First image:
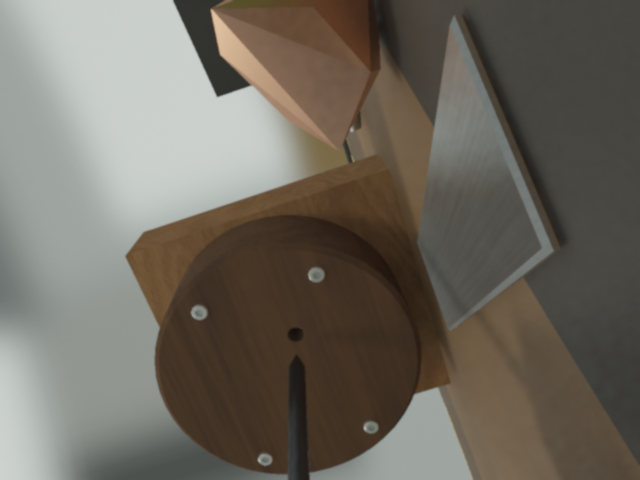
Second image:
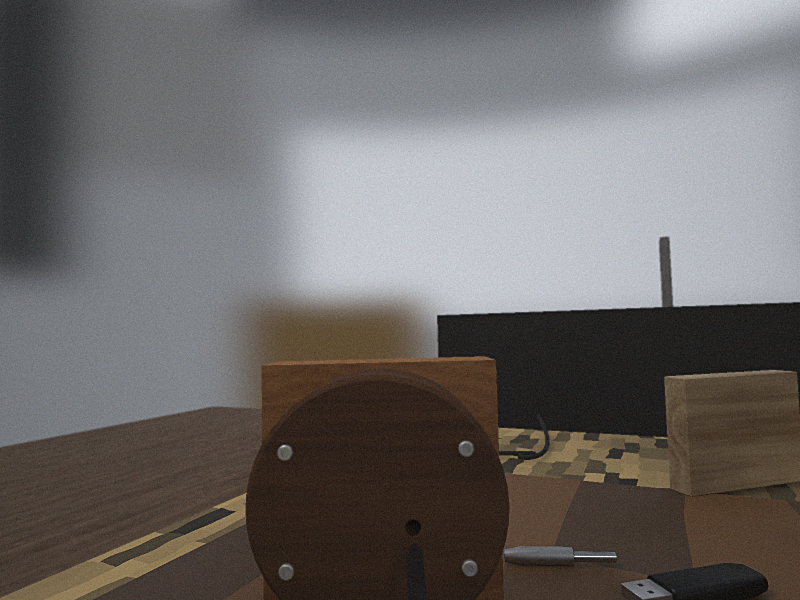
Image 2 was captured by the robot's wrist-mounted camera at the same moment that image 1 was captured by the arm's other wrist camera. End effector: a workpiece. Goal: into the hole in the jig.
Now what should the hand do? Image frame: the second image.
It's lined up and straight, so push it straight in.
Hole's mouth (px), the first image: (296, 334)
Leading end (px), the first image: (296, 355)
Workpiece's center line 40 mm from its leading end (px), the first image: (298, 459)
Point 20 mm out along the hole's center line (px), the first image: (297, 373)
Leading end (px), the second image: (414, 543)
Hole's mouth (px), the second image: (413, 528)
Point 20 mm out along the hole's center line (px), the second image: (414, 557)
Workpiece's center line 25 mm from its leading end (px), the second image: (416, 588)
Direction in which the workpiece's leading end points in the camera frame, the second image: [0.01, 0.06, 1.00]
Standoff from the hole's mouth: 11.4 mm
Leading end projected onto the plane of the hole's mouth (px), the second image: (413, 528)
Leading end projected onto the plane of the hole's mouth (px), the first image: (296, 334)
